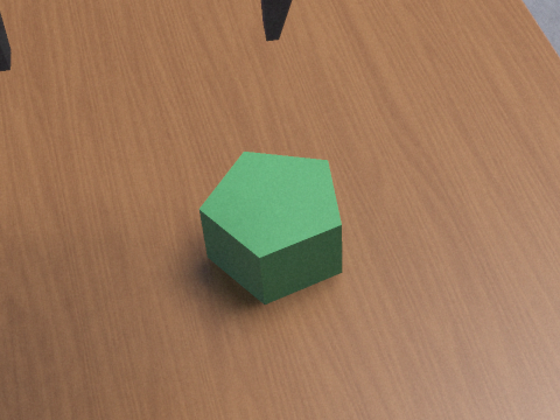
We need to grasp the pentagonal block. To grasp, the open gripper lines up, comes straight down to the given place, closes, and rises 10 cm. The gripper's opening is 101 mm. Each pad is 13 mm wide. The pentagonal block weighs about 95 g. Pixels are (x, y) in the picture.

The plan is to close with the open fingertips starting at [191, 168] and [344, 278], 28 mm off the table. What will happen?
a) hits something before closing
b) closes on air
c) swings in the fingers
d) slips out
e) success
e
